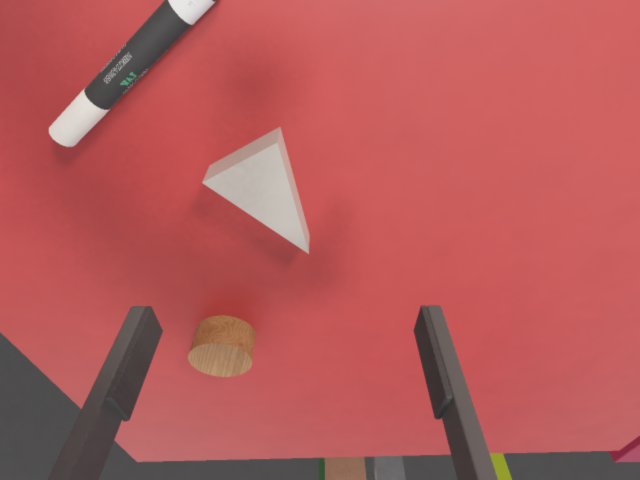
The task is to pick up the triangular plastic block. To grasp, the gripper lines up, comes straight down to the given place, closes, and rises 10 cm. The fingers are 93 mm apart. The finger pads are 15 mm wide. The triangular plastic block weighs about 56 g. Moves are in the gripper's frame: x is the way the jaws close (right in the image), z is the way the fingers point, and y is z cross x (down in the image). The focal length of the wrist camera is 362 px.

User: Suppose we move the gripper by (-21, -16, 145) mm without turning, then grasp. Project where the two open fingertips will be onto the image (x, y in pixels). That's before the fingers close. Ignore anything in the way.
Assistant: (193, 115) and (340, 115)

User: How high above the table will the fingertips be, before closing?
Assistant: 5 mm

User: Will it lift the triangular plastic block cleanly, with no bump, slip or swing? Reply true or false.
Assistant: false

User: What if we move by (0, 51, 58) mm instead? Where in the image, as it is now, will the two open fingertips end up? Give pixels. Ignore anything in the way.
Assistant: (216, 290) and (379, 289)

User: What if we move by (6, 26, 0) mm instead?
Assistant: (190, 357) and (419, 356)
